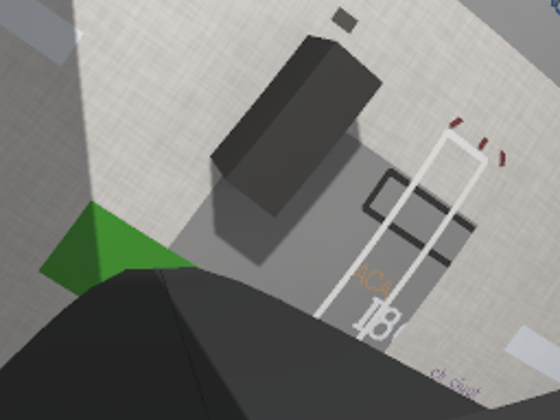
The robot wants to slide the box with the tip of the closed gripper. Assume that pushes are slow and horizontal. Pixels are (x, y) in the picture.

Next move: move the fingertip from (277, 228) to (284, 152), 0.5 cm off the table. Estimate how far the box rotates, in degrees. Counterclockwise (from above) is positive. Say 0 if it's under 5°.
-12
